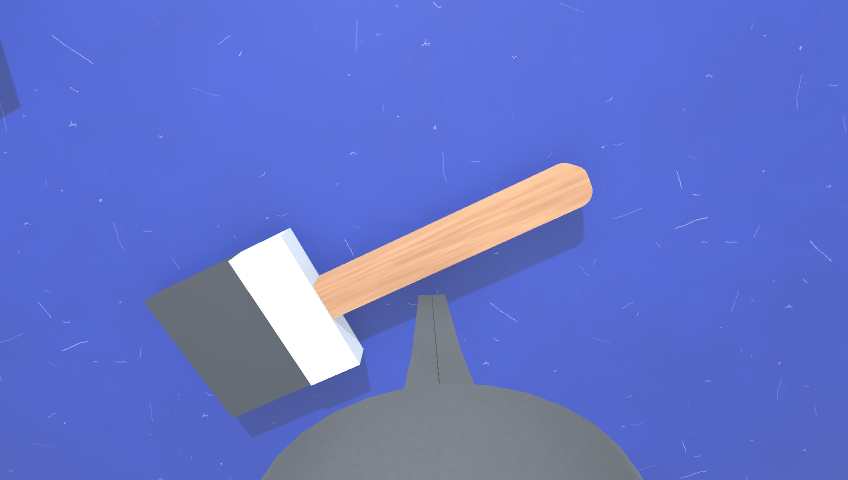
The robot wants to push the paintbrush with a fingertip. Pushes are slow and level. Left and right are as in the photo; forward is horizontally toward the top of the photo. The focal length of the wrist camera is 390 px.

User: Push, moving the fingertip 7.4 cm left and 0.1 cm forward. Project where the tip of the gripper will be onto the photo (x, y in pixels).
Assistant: (269, 304)

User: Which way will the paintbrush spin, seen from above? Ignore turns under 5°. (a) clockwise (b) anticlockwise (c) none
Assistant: c

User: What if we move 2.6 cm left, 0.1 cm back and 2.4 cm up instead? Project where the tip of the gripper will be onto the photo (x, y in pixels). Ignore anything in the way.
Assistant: (369, 335)

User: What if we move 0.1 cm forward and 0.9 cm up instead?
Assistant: (432, 312)
